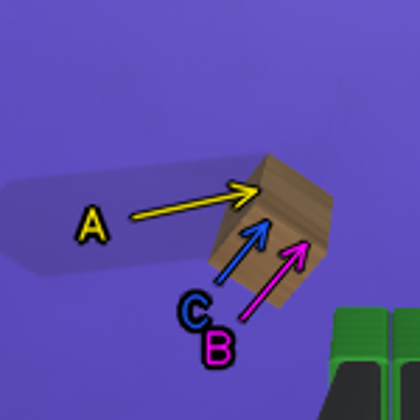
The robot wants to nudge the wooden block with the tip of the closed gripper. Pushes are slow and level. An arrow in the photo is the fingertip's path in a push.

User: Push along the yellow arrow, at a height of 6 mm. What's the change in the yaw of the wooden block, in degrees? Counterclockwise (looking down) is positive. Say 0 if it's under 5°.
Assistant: -16
